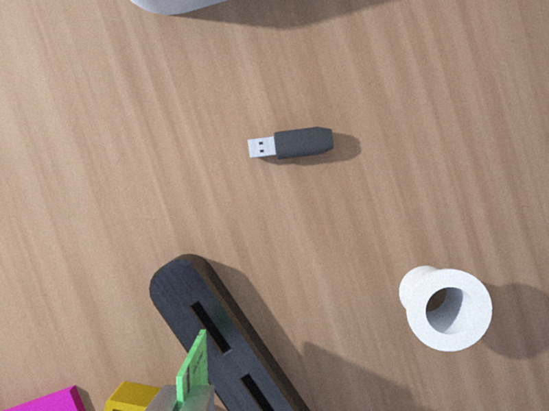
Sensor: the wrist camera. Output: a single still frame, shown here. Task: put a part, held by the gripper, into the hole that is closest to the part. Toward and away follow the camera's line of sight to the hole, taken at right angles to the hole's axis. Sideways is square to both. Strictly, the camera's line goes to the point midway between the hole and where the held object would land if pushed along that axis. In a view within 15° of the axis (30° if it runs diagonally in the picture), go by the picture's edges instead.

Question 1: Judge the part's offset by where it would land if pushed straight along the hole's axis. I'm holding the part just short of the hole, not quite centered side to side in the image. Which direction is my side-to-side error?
Rightward.
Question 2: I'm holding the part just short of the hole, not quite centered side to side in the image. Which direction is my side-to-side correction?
Leftward.
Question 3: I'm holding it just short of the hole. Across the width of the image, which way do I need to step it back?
To the left.
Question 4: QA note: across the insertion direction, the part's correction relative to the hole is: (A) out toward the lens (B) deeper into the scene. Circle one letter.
A
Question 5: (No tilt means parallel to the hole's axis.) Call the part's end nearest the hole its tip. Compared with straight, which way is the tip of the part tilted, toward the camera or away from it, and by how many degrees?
Toward the camera, 6°
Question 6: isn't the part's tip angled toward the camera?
yes
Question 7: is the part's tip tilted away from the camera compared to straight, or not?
no
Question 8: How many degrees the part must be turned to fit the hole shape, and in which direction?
34° counterclockwise
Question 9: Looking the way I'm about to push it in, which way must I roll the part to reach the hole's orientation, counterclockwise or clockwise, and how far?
Counterclockwise, 34°.
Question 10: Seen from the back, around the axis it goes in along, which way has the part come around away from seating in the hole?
Clockwise
